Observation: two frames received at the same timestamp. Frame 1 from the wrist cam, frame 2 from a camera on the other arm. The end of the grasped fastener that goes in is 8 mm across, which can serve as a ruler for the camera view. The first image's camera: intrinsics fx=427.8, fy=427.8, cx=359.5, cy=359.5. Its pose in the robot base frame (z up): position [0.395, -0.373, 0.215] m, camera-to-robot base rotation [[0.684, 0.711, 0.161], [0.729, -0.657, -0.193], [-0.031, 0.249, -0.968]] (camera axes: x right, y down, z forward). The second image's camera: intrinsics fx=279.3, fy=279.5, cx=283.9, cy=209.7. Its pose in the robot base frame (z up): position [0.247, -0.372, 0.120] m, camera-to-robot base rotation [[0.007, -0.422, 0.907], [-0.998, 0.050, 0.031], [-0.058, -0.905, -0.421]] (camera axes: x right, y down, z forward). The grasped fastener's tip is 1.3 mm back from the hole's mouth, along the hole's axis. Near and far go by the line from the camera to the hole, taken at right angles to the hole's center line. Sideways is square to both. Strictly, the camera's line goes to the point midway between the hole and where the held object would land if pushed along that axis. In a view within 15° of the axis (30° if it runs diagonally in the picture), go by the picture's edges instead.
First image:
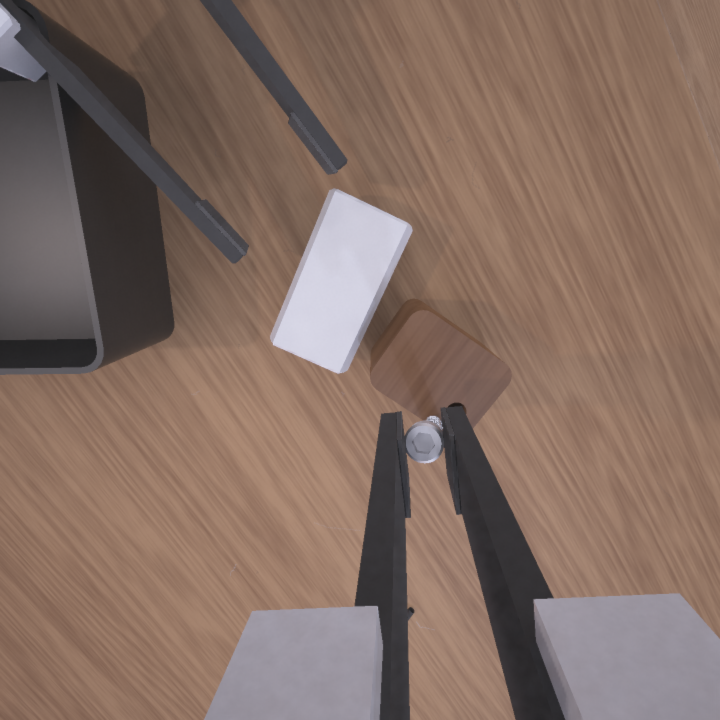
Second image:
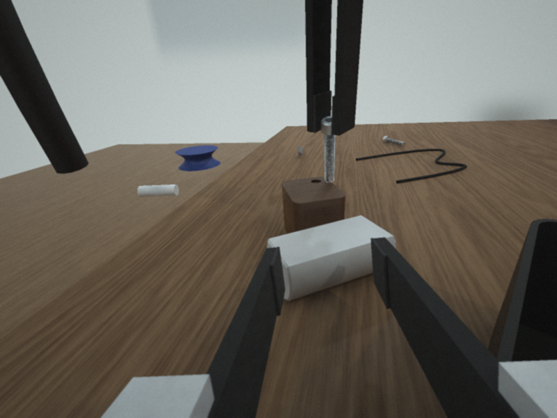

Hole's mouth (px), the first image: (456, 412)
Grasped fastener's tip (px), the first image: (433, 424)
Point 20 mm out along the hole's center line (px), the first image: (465, 431)
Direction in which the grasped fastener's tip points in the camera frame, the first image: [0.22, 0.04, 0.97]
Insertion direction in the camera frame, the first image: [0.03, -0.25, 0.97]
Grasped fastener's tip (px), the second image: (329, 180)
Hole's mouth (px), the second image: (316, 181)
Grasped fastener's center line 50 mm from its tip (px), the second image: (329, 124)
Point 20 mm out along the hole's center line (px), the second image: (315, 157)
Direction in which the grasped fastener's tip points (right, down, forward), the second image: [0.11, 0.70, 0.70]
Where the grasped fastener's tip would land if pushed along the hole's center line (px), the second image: (329, 181)
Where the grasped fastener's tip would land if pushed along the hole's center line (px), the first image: (432, 423)

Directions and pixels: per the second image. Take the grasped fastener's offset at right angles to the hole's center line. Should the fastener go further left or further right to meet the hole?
left

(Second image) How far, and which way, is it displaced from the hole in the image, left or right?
11.0 mm right

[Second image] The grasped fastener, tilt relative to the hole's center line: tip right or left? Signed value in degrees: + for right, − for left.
1

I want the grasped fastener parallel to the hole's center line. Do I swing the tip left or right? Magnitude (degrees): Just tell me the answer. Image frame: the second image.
Left, 1°

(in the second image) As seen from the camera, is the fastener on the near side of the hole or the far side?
near

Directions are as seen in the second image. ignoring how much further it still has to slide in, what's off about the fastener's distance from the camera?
it's too close

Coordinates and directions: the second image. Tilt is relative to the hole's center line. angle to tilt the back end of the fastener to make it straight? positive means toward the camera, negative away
-20°
